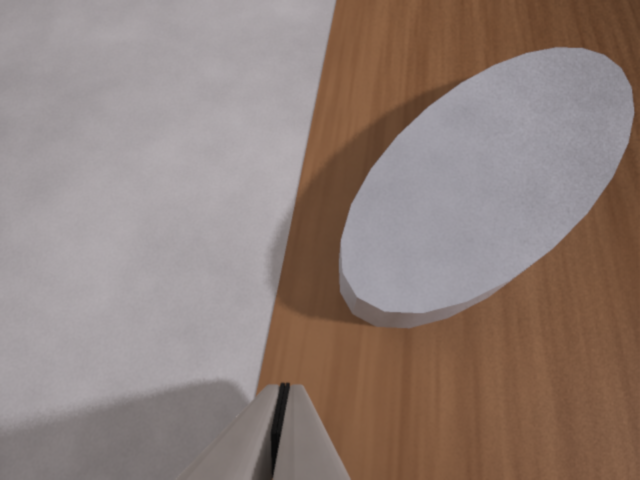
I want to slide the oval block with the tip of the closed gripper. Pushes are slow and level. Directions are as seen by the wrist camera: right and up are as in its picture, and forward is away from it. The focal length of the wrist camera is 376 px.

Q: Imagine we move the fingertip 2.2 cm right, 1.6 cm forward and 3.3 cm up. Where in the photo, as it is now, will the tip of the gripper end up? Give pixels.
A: (362, 271)

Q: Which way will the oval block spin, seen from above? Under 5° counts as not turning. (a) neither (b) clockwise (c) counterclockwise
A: a

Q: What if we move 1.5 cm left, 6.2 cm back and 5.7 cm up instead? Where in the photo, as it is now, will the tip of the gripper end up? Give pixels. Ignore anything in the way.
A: (70, 93)
